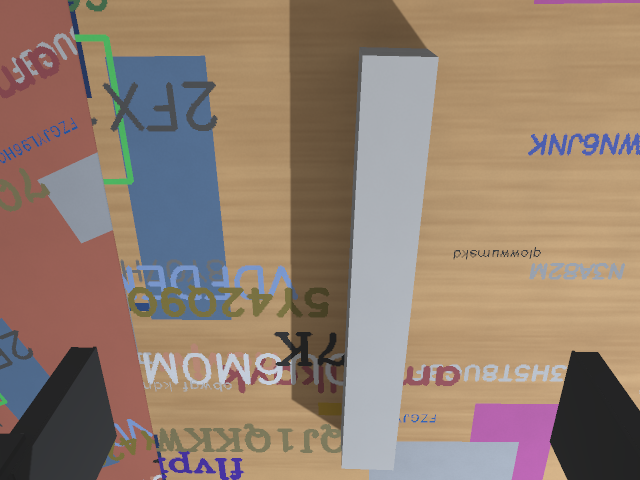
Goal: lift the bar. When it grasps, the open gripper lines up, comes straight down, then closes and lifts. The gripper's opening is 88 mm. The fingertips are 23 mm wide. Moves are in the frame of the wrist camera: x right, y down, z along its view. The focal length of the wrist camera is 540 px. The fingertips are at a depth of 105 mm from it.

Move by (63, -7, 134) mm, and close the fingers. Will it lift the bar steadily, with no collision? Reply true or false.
false

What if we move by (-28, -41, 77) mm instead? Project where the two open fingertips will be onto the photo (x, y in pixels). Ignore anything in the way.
(113, 207) and (373, 208)

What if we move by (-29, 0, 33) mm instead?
(43, 356) and (385, 360)

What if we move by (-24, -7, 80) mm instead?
(130, 305) and (386, 307)

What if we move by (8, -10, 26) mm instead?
(182, 323) and (546, 326)

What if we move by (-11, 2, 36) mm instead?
(118, 360) and (454, 363)
